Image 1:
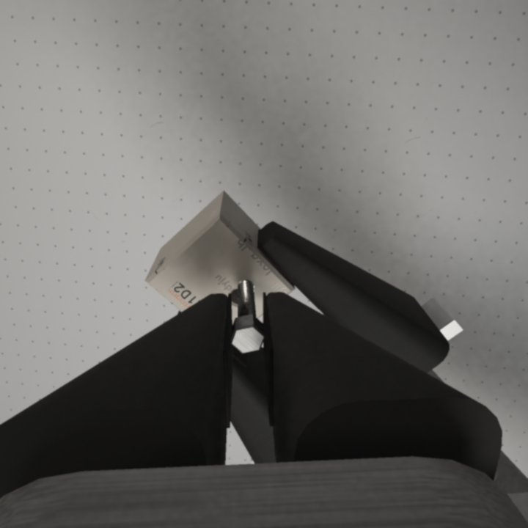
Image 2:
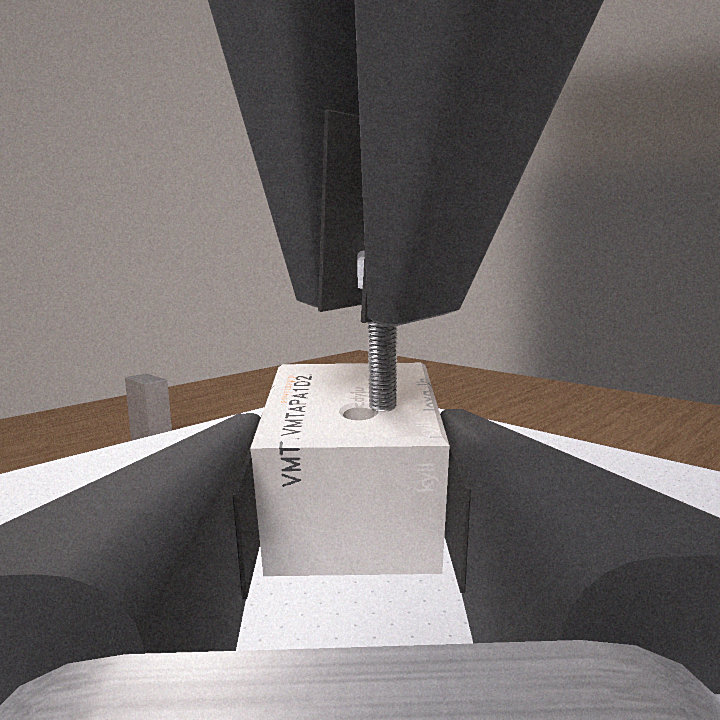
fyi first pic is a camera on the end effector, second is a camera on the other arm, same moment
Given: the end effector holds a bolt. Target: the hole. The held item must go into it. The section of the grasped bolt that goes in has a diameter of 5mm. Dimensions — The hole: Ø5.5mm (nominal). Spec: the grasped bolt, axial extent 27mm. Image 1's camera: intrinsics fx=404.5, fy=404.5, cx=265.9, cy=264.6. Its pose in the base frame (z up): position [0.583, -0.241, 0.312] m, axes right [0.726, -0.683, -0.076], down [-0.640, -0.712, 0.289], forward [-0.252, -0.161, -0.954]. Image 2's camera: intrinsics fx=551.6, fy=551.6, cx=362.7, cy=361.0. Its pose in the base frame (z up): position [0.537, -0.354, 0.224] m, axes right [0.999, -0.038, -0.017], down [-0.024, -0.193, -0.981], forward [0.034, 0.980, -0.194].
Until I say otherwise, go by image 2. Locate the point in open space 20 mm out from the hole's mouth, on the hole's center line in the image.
[357, 298]
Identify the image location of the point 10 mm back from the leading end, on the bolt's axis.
[382, 353]
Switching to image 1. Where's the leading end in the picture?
[245, 286]
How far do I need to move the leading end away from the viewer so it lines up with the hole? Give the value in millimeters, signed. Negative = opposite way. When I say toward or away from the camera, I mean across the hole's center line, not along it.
+4
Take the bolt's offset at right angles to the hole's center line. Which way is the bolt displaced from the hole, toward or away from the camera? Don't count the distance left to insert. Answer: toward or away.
toward
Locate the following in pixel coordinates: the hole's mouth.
[239, 297]
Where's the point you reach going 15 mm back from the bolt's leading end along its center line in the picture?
[246, 313]
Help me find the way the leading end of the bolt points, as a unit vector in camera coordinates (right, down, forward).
[-0.06, -0.44, 0.90]
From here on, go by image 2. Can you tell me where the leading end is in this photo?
[382, 405]
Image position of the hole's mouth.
[358, 411]
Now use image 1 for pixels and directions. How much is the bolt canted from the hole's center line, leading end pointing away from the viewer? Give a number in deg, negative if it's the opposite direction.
-1
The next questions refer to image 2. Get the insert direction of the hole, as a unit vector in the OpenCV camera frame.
[0.01, 0.93, 0.37]
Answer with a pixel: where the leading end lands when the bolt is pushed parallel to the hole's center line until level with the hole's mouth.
[382, 406]
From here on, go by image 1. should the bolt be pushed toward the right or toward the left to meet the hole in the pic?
toward the left
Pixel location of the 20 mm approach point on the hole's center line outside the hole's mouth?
[238, 335]
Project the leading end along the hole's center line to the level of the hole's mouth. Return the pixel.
[245, 286]
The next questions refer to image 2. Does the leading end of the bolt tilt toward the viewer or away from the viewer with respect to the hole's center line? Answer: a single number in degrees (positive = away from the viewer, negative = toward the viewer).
+1
